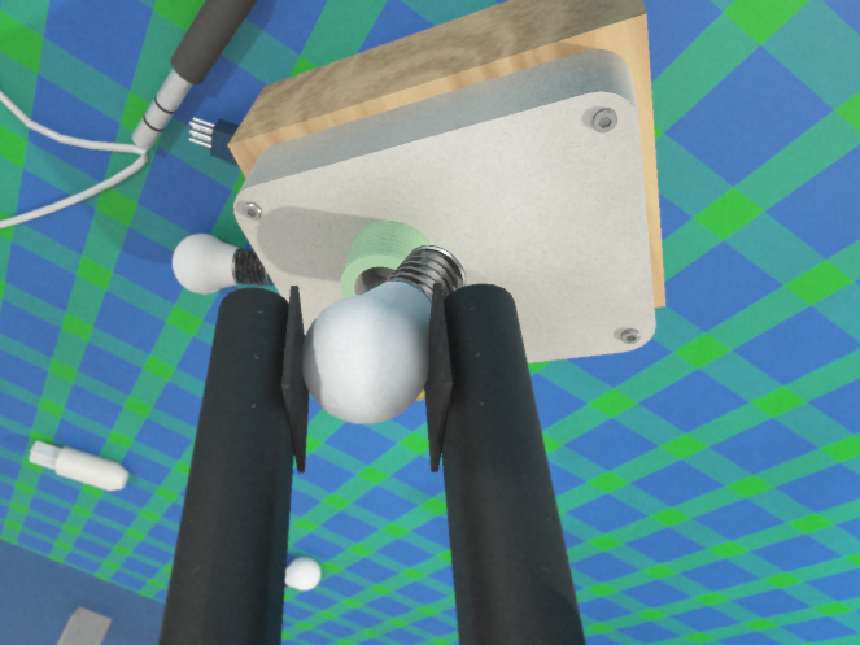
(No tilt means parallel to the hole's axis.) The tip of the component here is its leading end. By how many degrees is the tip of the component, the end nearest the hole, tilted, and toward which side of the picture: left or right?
20° to the right
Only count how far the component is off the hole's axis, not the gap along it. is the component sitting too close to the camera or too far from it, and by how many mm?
too close to the camera, 21.5 mm
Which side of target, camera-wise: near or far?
Near.
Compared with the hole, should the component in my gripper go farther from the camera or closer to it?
It should go farther from the camera.
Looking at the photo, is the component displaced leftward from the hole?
No
